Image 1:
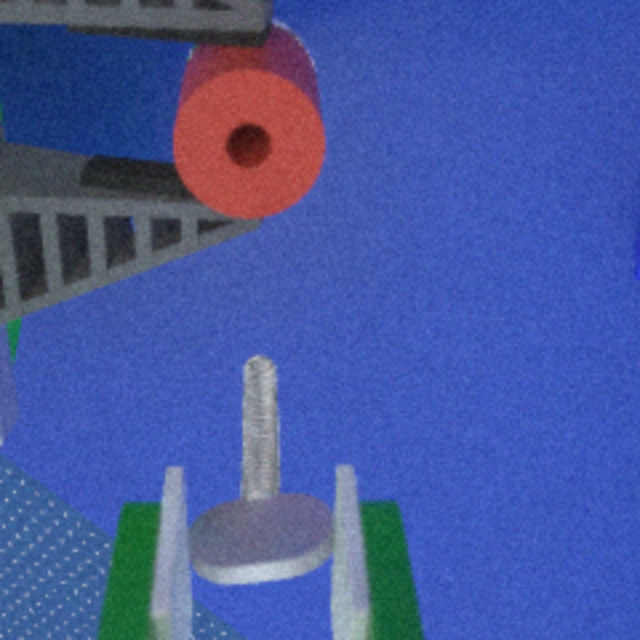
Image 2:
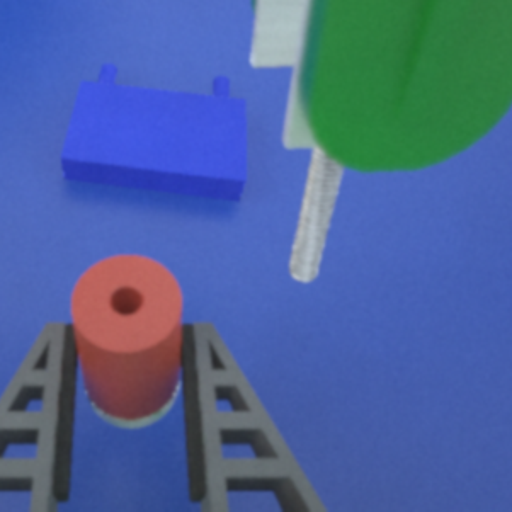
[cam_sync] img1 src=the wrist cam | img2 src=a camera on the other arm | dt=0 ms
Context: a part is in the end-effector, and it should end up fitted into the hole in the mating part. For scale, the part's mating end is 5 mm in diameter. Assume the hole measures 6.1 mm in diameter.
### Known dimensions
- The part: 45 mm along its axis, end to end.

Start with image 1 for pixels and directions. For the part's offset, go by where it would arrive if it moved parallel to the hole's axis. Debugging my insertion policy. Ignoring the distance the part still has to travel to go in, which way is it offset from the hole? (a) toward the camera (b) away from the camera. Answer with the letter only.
b
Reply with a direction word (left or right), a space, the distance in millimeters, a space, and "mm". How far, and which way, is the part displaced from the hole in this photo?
right 1.7 mm
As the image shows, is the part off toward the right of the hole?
Yes
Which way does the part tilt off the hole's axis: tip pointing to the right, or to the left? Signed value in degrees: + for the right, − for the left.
0
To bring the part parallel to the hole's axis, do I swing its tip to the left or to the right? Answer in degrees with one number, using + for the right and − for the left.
0
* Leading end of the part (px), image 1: (260, 368)
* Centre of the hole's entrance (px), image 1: (249, 147)
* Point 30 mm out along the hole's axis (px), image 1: (247, 243)
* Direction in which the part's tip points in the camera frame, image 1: [-0.01, -0.59, 0.81]
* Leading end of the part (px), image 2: (302, 271)
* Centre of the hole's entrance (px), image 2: (126, 299)
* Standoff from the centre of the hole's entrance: 4.3 mm
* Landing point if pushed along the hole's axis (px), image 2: (299, 286)
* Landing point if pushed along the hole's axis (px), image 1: (259, 354)
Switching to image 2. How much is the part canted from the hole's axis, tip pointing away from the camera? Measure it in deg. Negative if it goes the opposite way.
0
